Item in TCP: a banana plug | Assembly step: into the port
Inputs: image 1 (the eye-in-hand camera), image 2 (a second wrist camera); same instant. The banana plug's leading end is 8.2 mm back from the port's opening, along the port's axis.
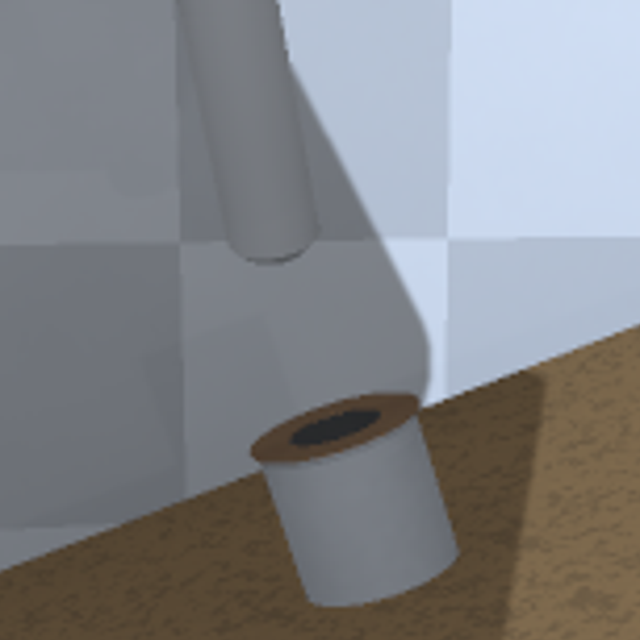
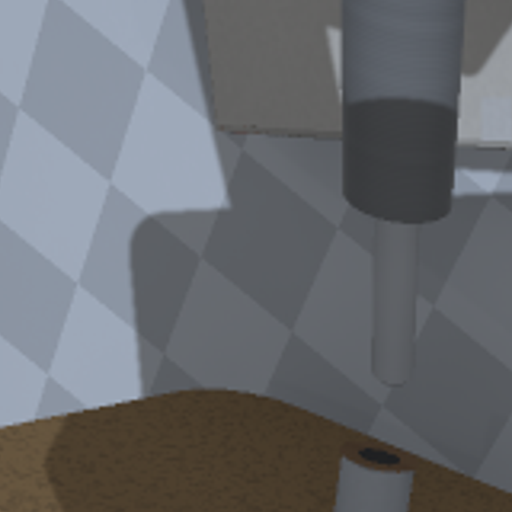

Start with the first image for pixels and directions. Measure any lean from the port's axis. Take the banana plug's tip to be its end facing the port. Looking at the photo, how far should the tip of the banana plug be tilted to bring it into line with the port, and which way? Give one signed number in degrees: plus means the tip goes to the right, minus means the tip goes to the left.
6°
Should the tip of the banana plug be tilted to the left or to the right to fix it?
The tip should be tilted to the right.
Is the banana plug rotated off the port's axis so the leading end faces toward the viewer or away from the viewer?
Away
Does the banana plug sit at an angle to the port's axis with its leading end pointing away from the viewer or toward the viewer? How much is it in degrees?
17° away
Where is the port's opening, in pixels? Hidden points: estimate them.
(335, 427)
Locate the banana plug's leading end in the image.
(276, 247)
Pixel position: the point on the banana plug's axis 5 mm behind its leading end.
(254, 139)
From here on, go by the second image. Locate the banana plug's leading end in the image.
(392, 378)
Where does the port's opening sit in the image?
(379, 456)
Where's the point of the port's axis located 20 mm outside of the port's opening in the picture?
(411, 254)
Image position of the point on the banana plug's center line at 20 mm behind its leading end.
(398, 173)
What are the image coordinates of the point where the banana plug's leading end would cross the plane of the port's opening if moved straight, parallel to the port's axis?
(379, 456)
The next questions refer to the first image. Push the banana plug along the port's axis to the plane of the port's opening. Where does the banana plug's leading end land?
(334, 427)
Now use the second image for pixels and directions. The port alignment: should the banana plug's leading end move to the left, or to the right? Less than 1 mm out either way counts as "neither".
neither
